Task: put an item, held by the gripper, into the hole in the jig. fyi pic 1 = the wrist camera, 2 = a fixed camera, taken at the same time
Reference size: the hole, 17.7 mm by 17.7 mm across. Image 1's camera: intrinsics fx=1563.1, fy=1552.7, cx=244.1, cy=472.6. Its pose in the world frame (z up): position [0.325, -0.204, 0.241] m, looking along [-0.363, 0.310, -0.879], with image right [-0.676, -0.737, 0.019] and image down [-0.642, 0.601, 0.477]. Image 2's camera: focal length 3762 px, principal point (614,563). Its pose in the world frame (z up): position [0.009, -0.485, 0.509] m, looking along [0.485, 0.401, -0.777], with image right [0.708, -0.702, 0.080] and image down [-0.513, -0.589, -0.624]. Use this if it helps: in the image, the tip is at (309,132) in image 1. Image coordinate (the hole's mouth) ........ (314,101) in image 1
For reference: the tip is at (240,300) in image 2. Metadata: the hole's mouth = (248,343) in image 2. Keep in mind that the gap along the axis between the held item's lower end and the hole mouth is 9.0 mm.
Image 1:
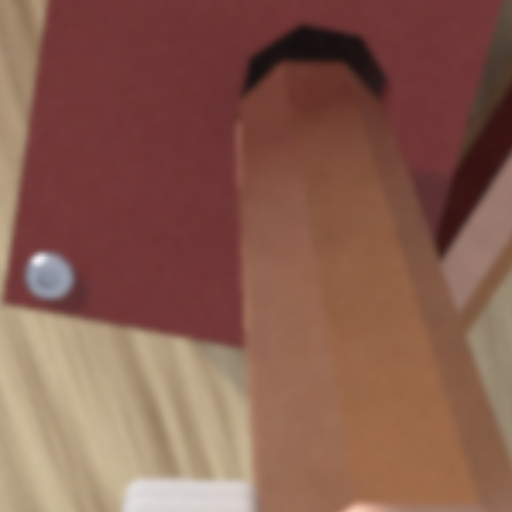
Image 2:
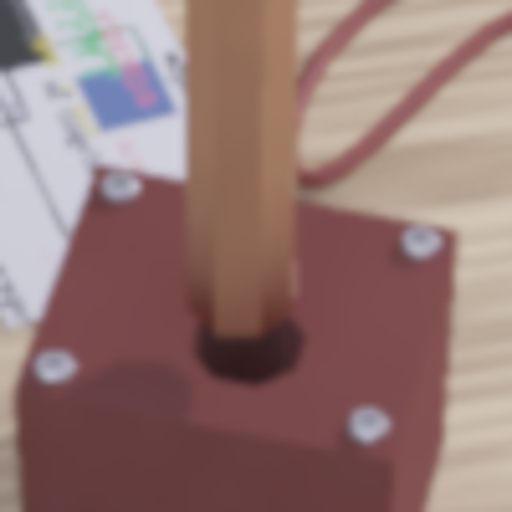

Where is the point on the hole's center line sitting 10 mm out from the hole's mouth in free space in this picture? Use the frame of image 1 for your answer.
(319,124)
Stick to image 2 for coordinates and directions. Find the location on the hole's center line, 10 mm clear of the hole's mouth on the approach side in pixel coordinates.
(248,300)
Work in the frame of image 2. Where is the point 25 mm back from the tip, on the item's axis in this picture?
(241,190)
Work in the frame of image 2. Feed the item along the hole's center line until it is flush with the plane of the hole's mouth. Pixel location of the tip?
(240,337)
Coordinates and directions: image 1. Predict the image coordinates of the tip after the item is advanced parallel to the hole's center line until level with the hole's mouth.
(305,111)
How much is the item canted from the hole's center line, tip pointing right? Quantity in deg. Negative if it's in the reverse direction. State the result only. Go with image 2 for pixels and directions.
0
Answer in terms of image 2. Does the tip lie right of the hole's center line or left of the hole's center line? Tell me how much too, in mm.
1.2 mm left
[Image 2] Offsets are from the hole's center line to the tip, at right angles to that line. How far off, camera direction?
1.1 mm too far from the camera.
